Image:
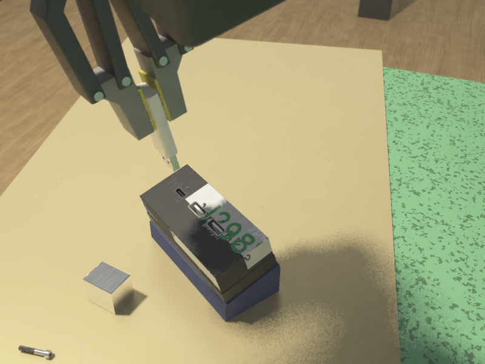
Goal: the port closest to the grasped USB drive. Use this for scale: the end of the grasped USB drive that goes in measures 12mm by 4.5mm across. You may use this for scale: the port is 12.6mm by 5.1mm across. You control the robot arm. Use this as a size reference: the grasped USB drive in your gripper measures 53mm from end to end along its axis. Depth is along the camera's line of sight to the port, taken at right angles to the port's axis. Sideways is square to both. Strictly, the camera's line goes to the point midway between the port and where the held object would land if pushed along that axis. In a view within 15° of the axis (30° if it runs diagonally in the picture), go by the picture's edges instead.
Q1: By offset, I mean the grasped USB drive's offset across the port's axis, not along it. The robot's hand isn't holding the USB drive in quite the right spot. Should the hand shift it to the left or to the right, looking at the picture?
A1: It should shift it to the right.

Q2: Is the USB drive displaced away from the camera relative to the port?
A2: Yes

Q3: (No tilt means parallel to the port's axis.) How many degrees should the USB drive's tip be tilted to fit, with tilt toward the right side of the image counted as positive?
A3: 3°

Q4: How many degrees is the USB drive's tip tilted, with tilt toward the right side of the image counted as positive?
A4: -3°
